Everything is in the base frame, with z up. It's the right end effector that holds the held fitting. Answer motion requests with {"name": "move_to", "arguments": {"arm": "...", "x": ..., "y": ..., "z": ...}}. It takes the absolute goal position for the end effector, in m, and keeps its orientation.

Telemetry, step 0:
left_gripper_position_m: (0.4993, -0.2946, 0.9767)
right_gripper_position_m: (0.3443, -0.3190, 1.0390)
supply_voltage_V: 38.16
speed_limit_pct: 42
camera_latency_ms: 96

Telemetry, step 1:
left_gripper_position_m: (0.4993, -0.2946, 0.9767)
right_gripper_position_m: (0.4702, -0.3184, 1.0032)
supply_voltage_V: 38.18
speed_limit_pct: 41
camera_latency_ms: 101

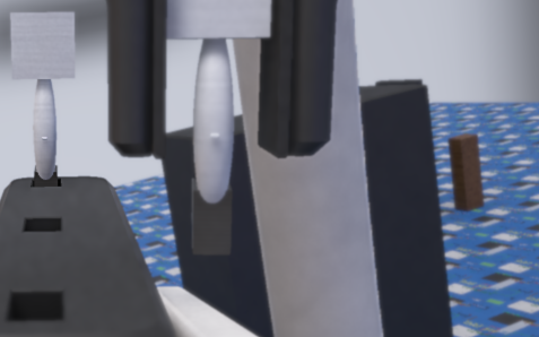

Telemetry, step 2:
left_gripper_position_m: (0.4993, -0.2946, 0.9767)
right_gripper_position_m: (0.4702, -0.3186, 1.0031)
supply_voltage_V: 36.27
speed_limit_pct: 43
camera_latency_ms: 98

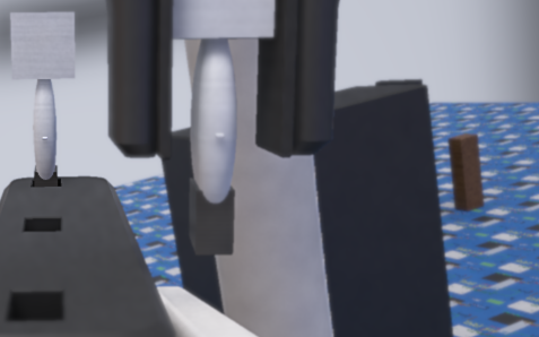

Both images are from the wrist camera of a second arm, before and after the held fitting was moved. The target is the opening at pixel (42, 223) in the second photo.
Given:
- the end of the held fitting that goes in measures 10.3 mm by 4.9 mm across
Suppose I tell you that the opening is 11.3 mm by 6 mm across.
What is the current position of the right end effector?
(0.4702, -0.3186, 1.0031)
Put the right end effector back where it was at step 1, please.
{"name": "move_to", "arguments": {"arm": "right", "x": 0.4702, "y": -0.3184, "z": 1.0032}}
